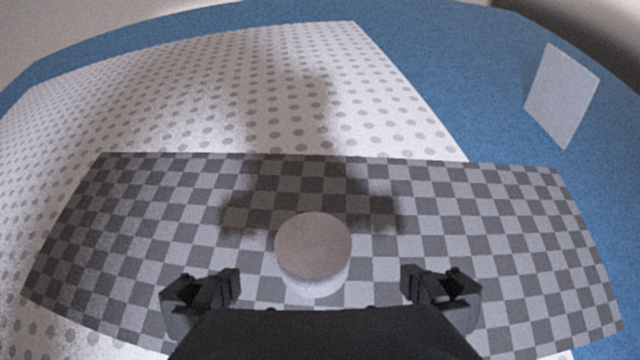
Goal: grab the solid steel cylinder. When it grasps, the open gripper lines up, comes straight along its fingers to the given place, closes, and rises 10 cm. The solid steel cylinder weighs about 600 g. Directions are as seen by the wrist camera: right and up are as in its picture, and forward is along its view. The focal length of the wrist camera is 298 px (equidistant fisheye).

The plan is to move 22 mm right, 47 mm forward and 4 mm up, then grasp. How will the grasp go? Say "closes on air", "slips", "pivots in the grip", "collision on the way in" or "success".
collision on the way in

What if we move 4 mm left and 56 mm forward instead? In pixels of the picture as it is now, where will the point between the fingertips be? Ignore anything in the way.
(314, 255)

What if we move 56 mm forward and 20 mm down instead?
(320, 281)
